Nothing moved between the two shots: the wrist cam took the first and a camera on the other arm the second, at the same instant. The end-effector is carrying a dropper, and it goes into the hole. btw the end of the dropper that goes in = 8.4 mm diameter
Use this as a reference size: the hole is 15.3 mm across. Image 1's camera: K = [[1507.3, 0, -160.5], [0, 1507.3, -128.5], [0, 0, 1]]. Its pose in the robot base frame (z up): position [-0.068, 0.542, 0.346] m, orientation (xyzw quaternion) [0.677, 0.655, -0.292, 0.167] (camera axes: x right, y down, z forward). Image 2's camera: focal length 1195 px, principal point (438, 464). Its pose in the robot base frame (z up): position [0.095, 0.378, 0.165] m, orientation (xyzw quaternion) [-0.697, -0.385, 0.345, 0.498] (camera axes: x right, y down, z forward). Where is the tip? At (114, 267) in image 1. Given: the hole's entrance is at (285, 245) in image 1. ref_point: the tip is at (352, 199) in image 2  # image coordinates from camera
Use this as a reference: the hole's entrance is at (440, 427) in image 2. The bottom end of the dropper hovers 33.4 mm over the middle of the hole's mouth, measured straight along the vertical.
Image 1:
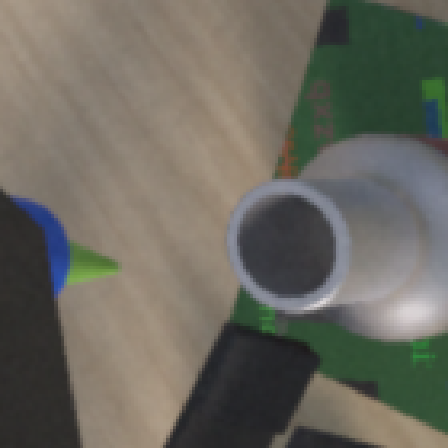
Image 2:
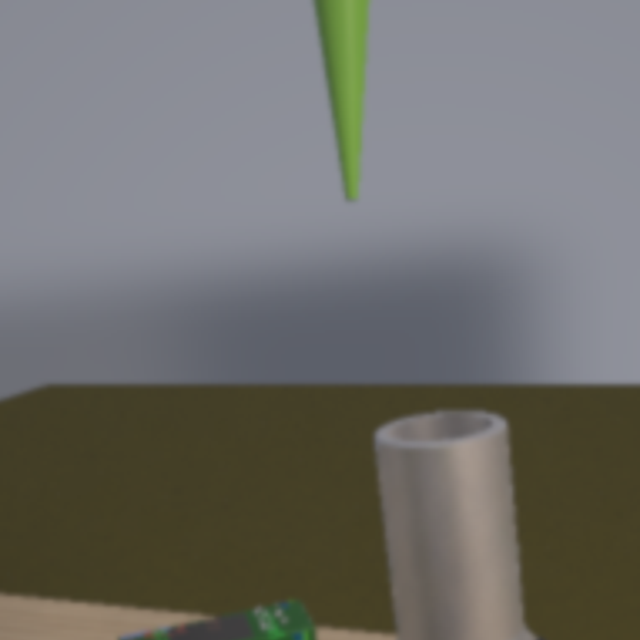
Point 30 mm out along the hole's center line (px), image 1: (199, 253)
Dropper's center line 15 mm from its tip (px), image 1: (71, 262)
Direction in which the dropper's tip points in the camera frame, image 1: [0.52, 0.26, 0.82]
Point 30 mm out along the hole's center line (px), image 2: (418, 215)
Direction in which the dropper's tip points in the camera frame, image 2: [0.04, 0.99, 0.14]
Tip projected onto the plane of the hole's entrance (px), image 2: (380, 445)
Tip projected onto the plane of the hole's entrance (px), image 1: (218, 257)
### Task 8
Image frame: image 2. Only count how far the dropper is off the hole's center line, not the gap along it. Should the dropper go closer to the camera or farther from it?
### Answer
Farther
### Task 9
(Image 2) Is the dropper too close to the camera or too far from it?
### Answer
Too close
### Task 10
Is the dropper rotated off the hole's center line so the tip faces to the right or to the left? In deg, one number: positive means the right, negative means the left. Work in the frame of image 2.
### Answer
-3.4
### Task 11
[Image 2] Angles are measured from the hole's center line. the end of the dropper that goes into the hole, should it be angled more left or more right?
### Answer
right
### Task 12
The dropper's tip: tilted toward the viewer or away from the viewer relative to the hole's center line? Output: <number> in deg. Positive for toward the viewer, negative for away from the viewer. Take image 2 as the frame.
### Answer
7.6
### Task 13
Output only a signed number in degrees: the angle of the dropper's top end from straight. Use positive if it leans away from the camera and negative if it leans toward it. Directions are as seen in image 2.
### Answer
7.6
